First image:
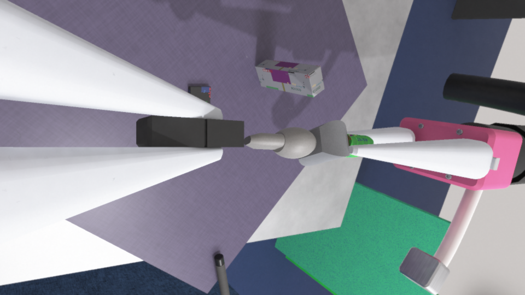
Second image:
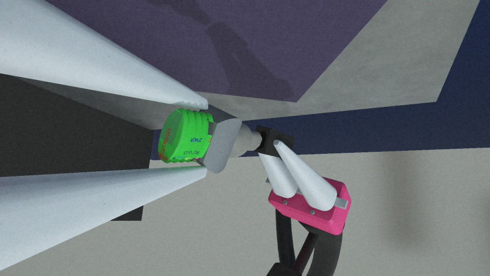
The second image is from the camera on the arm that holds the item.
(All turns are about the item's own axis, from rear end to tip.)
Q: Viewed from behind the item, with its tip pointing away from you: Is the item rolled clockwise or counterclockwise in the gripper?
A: clockwise
